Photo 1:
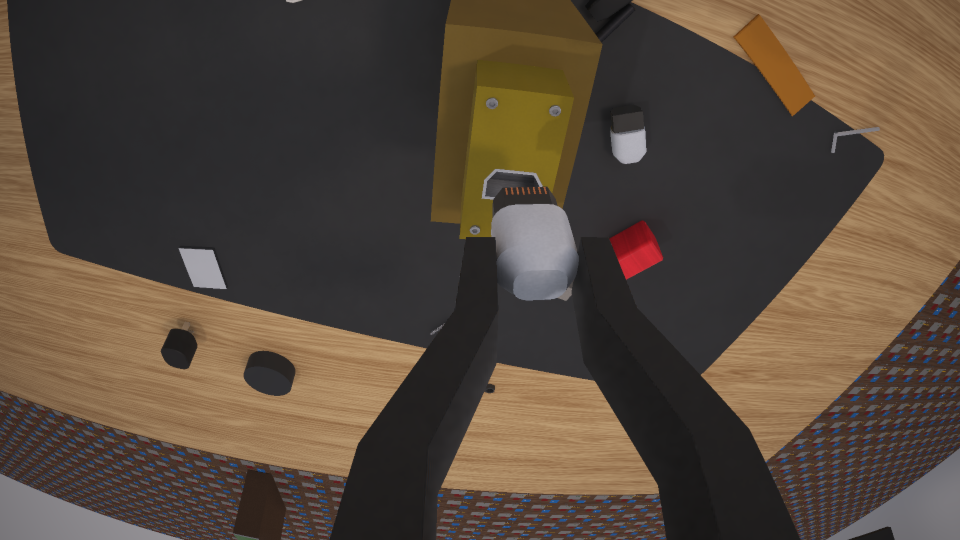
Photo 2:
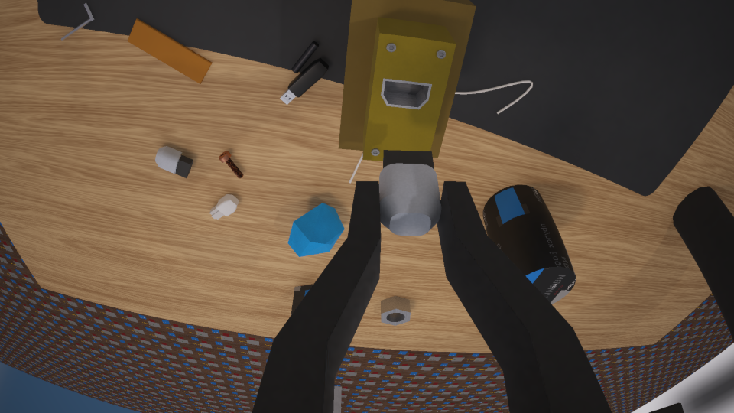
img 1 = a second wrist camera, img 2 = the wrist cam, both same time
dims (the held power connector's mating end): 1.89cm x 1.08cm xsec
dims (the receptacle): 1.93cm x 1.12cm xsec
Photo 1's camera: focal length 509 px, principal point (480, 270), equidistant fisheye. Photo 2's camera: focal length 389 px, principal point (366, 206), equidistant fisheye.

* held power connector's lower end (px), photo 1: (524, 201)
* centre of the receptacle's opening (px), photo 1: (513, 186)
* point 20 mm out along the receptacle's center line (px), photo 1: (516, 219)
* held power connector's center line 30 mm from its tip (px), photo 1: (537, 270)
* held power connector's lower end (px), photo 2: (406, 161)
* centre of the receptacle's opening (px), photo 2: (405, 94)
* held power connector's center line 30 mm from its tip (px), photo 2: (409, 213)
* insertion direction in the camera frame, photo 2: [0.00, -0.68, 0.73]
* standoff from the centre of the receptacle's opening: 30.3 mm
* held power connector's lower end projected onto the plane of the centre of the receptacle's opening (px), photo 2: (401, 122)
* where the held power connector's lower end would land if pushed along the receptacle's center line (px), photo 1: (517, 151)
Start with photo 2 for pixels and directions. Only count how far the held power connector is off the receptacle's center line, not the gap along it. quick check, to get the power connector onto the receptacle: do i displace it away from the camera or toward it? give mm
toward the camera, 14.1 mm
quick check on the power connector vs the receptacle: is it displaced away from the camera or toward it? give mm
away from the camera, 14.1 mm
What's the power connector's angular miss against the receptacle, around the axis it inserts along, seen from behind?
6 degrees counterclockwise
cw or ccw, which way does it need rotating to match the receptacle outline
cw
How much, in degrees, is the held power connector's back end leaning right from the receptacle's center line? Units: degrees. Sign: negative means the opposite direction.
-3
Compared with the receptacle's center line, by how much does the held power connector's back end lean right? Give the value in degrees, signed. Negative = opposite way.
-3
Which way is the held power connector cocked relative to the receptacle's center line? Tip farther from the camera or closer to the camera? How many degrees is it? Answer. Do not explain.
farther, 1°
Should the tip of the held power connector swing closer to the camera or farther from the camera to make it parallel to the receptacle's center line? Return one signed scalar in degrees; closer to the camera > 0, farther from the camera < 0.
1
